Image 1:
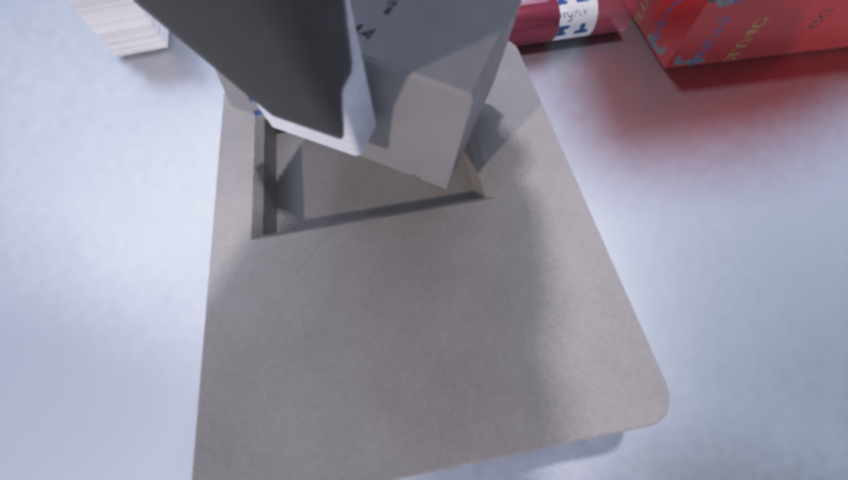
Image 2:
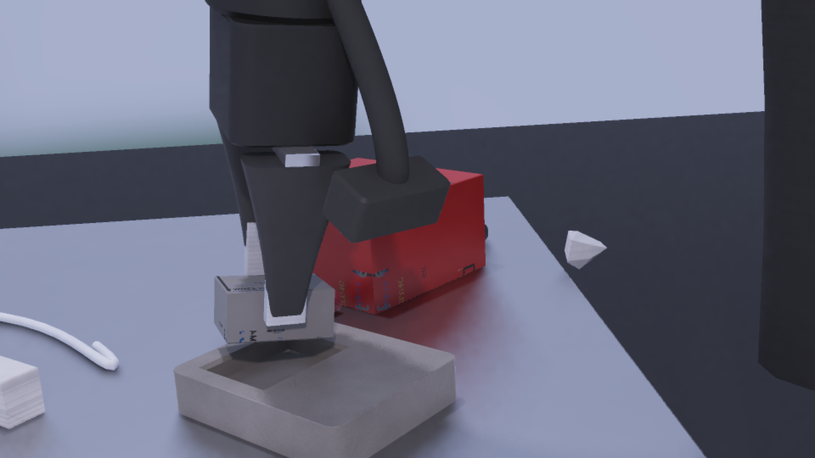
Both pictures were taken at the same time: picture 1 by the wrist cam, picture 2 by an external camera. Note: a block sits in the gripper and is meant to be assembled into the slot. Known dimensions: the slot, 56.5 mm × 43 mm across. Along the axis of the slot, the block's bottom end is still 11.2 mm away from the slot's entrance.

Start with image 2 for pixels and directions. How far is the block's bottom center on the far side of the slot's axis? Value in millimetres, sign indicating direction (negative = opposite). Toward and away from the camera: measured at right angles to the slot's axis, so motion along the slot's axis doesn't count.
+7.3
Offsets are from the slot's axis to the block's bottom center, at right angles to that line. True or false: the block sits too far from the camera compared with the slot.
True
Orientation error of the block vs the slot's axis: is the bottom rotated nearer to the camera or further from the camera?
nearer
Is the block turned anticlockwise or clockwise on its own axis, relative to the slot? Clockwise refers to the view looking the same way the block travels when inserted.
clockwise
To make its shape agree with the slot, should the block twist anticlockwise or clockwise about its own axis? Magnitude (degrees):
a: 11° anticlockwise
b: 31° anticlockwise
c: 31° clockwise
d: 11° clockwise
b
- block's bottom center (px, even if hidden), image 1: (373, 95)
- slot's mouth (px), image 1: (365, 145)
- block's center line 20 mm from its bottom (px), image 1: (373, 15)
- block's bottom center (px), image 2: (272, 331)
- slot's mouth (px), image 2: (275, 357)
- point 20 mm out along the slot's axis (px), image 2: (272, 320)
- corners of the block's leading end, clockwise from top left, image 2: (215, 324), (312, 319), (331, 338), (227, 343)
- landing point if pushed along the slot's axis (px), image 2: (274, 351)
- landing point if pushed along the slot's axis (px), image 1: (379, 126)
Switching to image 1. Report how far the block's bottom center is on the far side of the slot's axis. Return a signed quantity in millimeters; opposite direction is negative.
+5.4
